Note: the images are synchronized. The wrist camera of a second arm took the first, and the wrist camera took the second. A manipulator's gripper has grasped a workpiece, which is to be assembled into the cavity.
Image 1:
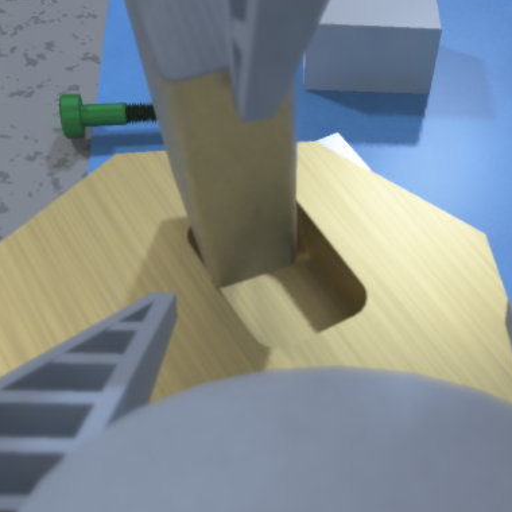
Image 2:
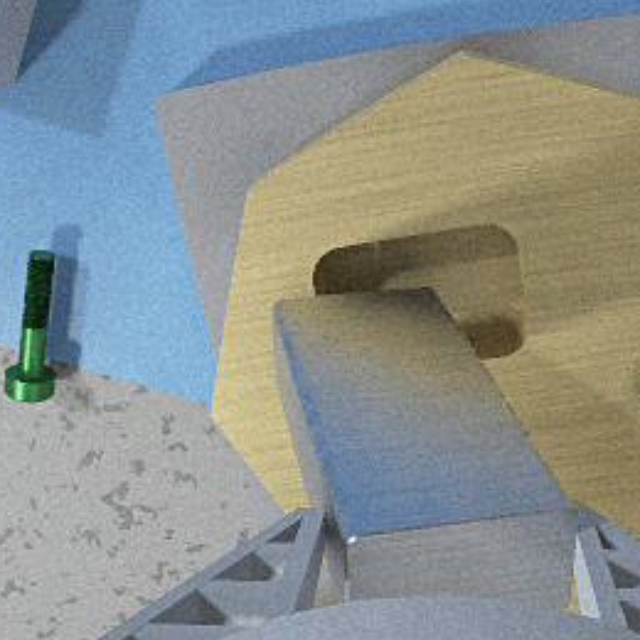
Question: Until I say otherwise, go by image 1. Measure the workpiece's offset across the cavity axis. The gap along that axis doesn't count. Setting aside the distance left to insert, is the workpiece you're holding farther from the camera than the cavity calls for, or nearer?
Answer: Farther

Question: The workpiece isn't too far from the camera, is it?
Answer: Yes, it is.

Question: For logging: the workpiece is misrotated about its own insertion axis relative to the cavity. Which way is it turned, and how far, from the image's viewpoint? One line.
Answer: clockwise 10 degrees

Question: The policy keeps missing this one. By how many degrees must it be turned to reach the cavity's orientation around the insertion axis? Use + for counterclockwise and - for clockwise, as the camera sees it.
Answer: 10°

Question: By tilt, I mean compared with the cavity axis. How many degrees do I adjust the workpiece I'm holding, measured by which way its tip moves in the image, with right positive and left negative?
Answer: -2°

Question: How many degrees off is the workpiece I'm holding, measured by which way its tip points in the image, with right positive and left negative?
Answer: 2°

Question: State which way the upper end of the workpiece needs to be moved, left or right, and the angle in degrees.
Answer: Right, 2 degrees

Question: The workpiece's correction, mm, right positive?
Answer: 8.1 mm

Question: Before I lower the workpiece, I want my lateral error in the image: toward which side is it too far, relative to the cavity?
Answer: The left.

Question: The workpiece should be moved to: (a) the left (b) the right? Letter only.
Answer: b

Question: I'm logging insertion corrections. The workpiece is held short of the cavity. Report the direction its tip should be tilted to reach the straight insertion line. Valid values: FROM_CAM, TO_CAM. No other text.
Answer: TO_CAM

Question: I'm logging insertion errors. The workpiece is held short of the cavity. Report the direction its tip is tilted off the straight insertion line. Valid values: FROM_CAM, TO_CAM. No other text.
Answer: FROM_CAM

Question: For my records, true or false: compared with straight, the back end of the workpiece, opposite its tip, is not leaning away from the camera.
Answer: True
